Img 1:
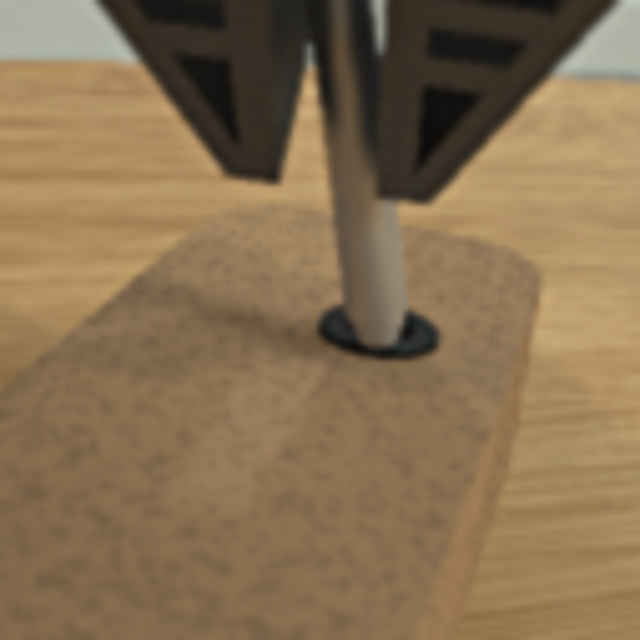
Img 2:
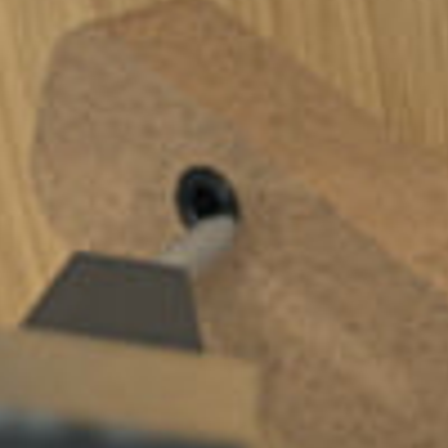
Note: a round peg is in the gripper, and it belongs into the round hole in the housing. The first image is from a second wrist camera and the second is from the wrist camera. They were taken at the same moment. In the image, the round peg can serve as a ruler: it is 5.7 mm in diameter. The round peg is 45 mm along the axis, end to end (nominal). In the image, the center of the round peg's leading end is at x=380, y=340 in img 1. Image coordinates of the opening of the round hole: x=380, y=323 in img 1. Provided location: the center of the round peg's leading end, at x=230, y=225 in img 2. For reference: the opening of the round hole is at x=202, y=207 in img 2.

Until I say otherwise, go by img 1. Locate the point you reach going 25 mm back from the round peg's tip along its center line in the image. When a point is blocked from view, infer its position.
x=347, y=64
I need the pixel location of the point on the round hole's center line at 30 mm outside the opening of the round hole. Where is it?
x=422, y=3
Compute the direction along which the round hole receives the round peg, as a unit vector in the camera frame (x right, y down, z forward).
[-0.12, 0.93, 0.34]
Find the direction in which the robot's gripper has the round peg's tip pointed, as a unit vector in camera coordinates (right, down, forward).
[0.11, 0.94, 0.34]
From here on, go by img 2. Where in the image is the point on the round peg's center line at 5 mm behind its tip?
x=204, y=244
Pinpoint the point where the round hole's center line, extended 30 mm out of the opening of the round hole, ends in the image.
x=34, y=287
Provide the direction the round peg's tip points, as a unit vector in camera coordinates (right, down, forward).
[0.58, -0.56, 0.59]
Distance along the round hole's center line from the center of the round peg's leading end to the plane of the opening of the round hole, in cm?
0.1 cm
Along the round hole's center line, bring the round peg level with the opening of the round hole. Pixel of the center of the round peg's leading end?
x=232, y=224
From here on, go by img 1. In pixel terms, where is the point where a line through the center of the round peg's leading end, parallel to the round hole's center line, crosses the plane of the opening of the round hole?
x=379, y=345
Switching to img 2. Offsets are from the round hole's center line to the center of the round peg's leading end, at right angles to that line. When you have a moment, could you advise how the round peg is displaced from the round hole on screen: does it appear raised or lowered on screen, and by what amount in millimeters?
Lowered, 4 mm
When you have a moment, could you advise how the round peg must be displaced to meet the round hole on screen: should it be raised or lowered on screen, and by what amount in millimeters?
Raised, 4 mm
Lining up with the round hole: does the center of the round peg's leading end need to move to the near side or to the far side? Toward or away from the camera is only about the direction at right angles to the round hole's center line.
Far side
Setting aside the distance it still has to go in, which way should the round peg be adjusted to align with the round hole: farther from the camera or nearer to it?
Farther
